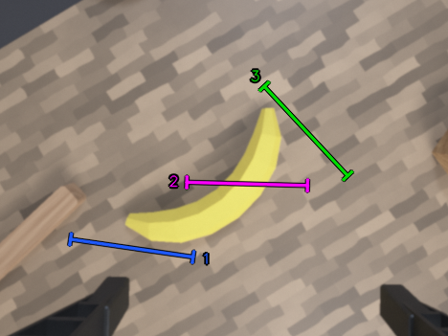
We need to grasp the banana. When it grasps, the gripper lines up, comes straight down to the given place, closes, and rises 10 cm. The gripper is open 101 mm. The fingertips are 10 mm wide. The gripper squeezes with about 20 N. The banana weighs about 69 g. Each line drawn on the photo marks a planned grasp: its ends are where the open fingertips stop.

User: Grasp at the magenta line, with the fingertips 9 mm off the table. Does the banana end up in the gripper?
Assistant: Yes
